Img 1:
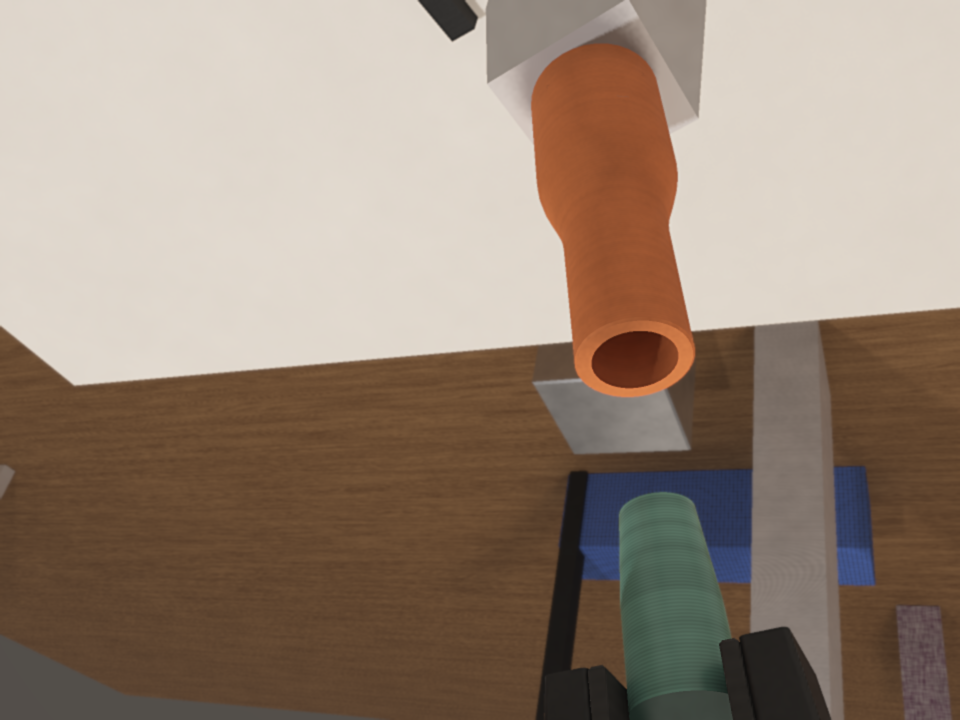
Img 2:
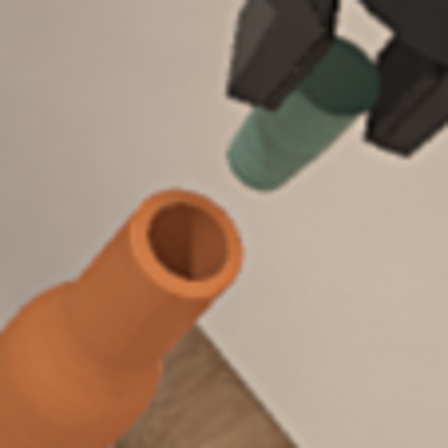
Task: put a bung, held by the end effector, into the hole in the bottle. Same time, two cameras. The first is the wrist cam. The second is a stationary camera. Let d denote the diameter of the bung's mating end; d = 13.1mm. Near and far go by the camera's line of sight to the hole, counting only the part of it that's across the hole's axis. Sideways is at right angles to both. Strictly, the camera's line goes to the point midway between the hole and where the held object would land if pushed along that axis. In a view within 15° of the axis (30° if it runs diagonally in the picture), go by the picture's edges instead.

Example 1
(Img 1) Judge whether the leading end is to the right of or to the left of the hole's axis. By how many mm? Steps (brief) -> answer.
Leading end at [657, 513], hole at [634, 360]
Gap along the axis ≈ 28.1 mm
Pushed straight in, it lands at [633, 361]
Its miss has a component of 1.2 px left
Scale that way ≈ 6.38 px/mm
Offset = 1.2 / 6.38 = 0.2 mm
So: 0.2 mm left
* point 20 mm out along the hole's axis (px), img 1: [650, 464]
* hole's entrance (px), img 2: [188, 241]
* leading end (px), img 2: [259, 161]
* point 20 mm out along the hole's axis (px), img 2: [238, 185]
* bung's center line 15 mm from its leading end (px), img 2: [299, 115]
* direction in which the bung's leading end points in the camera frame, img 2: [-0.25, 0.42, 0.87]
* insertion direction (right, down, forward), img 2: [-0.25, 0.42, 0.87]
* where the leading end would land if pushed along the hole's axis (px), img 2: [186, 241]
